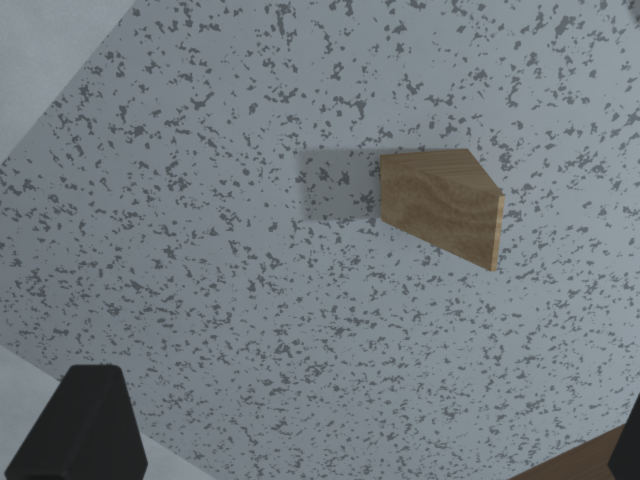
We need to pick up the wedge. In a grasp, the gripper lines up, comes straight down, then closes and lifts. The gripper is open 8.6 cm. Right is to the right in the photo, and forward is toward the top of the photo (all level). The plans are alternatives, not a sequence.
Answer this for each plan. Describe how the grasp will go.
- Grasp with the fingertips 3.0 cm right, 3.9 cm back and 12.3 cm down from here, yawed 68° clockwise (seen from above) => A finger catches its edge, and pushes it aside.
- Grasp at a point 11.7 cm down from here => A finger hits the wedge on the way in.
